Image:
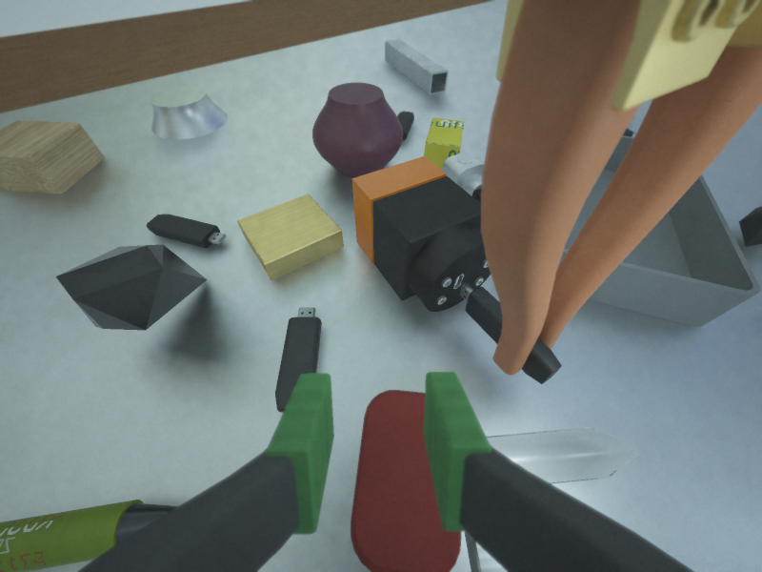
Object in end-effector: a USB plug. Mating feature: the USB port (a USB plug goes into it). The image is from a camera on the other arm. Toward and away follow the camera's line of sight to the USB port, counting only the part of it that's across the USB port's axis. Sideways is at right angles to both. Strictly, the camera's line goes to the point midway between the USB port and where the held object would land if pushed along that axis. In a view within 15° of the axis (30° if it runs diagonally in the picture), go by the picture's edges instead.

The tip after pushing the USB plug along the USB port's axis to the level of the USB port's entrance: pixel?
x=458, y=283

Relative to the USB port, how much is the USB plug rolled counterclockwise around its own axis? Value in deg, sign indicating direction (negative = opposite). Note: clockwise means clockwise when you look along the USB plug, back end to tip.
2

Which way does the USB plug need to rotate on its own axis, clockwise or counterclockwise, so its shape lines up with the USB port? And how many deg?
clockwise, 2°

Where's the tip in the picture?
x=462, y=288

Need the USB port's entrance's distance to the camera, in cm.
13.9 cm

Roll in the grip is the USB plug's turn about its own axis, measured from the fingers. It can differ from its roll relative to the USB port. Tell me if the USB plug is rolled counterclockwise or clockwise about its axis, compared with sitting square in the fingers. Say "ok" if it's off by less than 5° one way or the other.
ok

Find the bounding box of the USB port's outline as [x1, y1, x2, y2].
[454, 274, 463, 288]

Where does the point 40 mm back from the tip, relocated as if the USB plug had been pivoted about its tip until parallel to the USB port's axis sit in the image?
x=530, y=362

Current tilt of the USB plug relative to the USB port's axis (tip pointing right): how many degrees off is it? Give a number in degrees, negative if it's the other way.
-3

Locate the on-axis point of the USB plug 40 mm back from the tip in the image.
x=534, y=358

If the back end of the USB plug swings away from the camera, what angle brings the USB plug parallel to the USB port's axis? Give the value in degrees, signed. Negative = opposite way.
2

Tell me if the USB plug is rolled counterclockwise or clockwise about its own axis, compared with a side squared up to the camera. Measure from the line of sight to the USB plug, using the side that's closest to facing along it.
clockwise

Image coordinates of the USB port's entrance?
x=458, y=281
